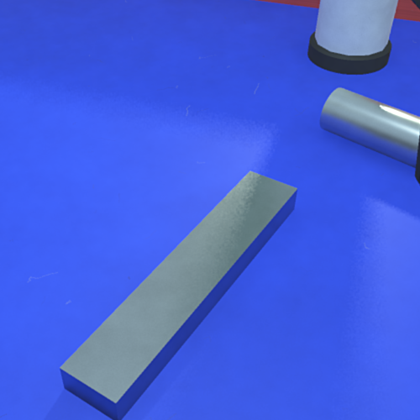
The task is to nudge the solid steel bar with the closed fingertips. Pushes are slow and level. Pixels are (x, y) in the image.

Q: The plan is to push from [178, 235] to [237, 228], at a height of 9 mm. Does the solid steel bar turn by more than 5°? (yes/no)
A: yes
